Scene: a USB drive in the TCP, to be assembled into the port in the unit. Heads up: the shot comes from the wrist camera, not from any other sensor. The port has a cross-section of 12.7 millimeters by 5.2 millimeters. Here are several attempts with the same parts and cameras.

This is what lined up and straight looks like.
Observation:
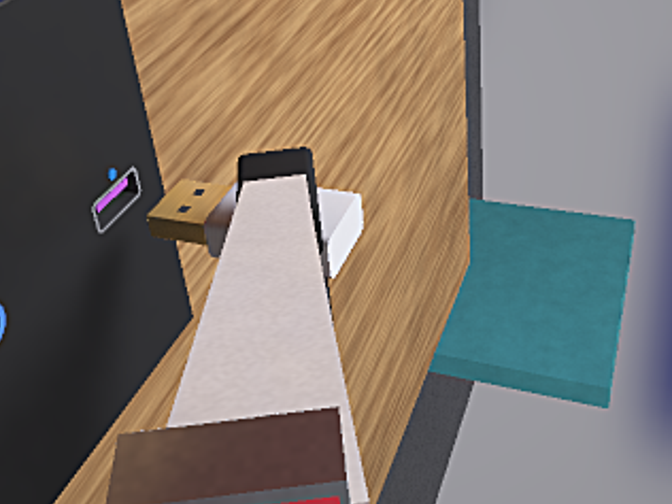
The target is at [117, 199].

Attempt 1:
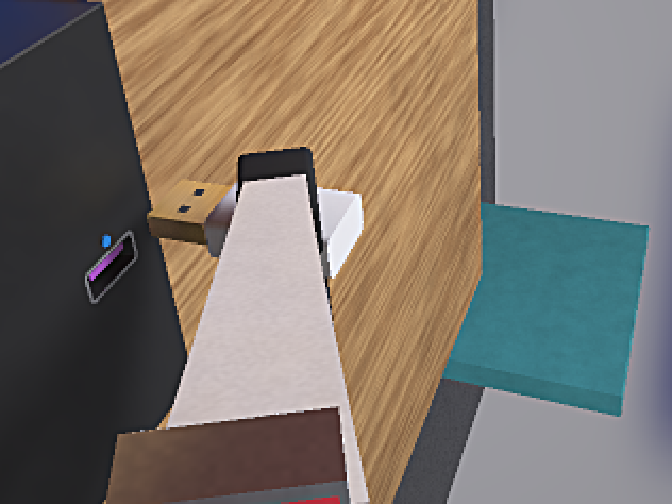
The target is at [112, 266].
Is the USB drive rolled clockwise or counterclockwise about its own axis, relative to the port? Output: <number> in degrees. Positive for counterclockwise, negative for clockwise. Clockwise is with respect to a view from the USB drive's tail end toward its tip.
0
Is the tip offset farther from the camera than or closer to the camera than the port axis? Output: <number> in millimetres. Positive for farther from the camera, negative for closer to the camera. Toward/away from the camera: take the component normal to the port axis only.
4.3
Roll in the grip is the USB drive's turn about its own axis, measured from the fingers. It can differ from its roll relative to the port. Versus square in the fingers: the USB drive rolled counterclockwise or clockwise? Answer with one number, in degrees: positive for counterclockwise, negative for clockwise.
0

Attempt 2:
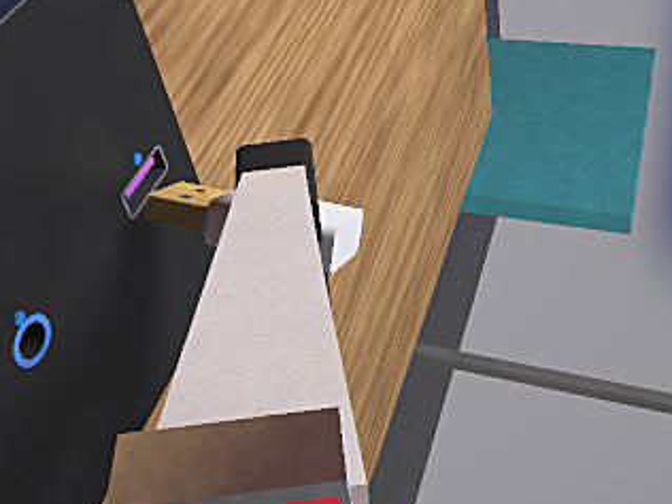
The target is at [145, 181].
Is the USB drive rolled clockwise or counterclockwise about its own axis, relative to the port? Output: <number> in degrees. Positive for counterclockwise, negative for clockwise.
-34
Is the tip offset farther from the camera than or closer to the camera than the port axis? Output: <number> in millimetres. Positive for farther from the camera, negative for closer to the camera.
-0.4
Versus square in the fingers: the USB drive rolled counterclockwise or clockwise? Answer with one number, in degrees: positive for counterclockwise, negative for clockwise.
-22

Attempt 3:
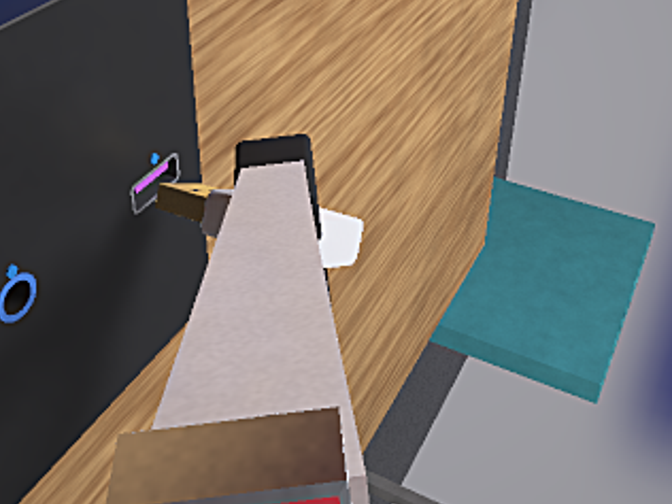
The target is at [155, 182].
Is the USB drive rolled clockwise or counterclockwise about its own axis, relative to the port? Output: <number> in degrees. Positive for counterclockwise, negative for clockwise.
-31
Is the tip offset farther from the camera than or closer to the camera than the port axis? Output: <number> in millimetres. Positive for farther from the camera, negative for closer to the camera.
-1.5
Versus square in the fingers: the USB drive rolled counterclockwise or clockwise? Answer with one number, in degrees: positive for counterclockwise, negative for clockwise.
-32

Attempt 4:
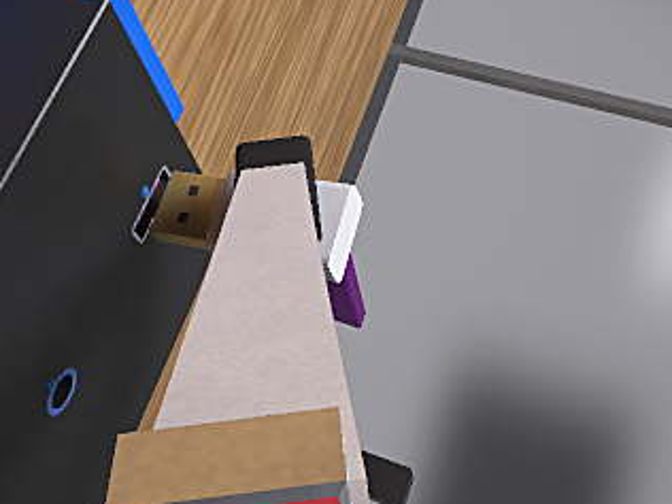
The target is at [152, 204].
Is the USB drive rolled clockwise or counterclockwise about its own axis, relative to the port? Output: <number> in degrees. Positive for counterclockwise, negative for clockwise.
-1
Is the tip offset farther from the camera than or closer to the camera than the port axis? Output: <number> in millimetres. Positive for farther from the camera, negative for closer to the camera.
-2.8
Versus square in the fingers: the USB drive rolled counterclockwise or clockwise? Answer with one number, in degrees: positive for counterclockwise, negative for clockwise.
29

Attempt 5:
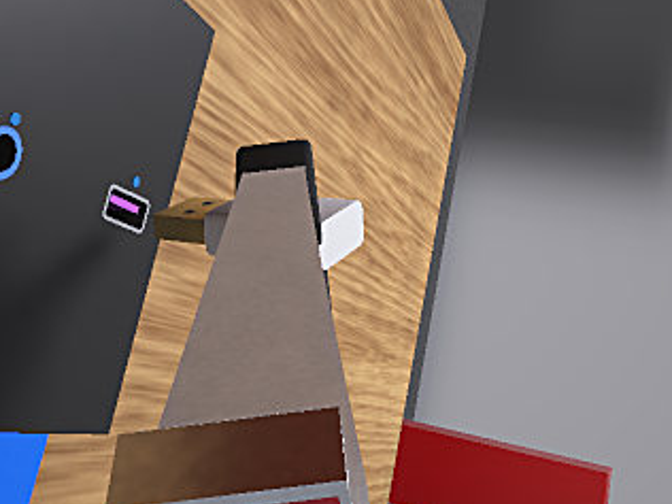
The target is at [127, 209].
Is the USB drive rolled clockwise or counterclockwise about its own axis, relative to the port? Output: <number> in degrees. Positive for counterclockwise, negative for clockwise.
31
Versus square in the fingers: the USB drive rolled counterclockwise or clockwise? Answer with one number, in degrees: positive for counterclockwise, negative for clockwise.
-16

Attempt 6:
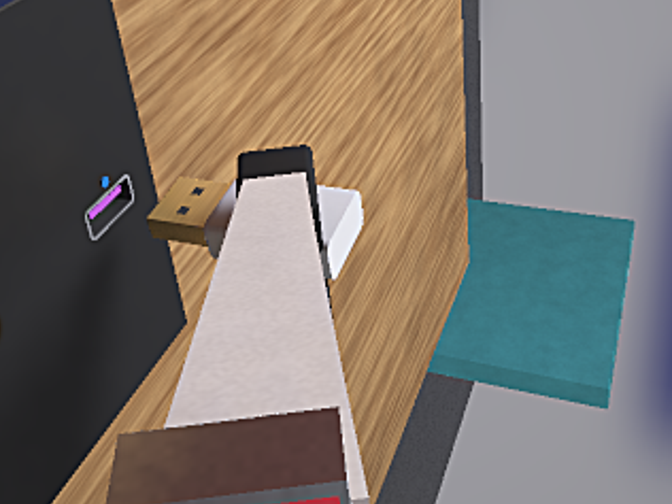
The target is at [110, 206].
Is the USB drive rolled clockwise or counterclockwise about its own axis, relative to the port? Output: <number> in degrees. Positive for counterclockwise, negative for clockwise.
6
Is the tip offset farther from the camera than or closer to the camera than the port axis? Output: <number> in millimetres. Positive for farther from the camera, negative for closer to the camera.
-0.3
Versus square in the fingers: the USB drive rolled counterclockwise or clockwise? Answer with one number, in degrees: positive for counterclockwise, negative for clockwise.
6
